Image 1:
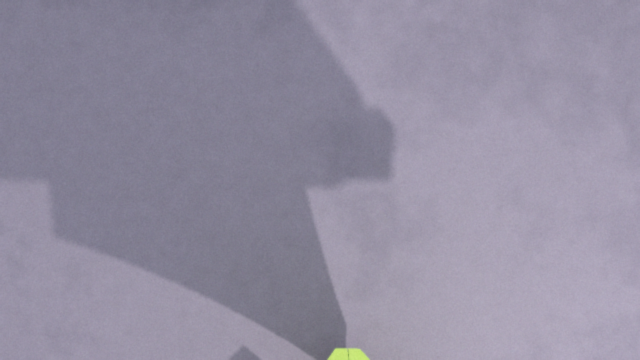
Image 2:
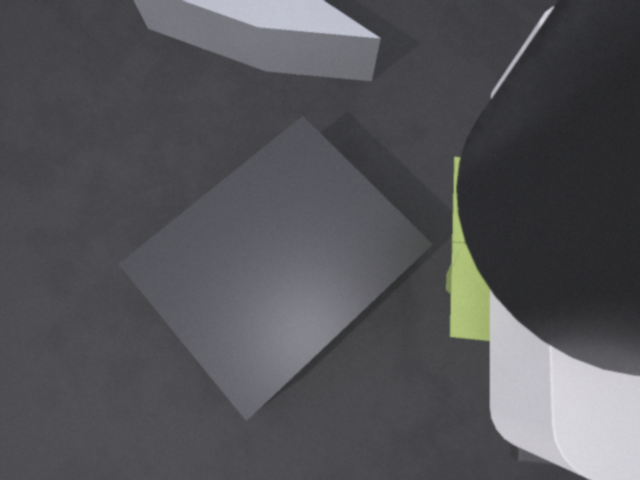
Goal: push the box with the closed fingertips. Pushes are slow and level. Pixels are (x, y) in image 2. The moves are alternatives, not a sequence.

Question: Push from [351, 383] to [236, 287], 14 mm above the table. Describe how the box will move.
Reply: It slides, and turns clockwise by about 35° (seen from above).

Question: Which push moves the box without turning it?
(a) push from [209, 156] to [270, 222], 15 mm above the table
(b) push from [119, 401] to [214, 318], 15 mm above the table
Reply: (b)

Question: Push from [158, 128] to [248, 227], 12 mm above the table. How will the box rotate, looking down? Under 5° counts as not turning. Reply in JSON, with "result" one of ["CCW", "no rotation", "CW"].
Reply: {"result": "no rotation"}
